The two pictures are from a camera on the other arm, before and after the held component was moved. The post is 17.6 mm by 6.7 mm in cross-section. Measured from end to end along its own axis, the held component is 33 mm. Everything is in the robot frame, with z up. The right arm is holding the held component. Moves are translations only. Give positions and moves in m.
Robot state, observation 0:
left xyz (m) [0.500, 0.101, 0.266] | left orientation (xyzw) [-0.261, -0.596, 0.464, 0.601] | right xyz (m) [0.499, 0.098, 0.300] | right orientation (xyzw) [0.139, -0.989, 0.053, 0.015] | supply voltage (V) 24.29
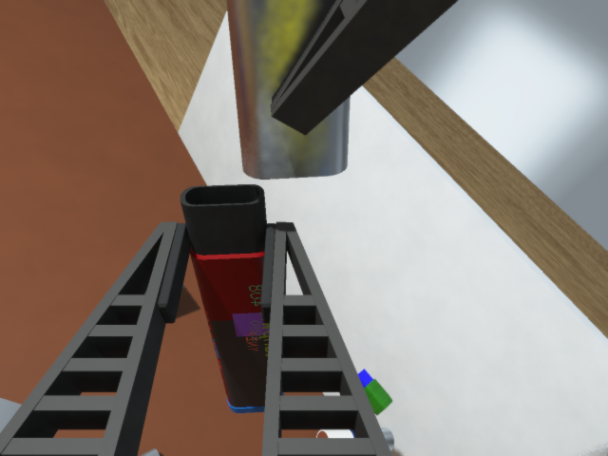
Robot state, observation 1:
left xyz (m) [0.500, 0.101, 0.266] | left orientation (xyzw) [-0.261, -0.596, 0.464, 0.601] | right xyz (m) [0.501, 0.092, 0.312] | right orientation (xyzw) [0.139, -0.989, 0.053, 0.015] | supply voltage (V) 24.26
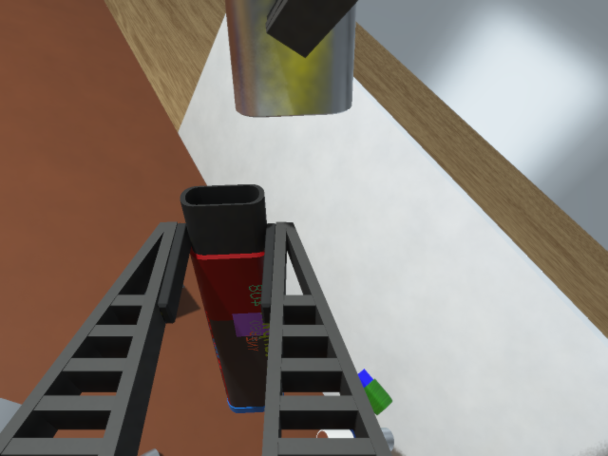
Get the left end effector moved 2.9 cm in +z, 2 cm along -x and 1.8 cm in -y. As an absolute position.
[0.480, 0.083, 0.295]

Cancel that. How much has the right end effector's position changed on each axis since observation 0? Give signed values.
[0.002, -0.006, 0.012]
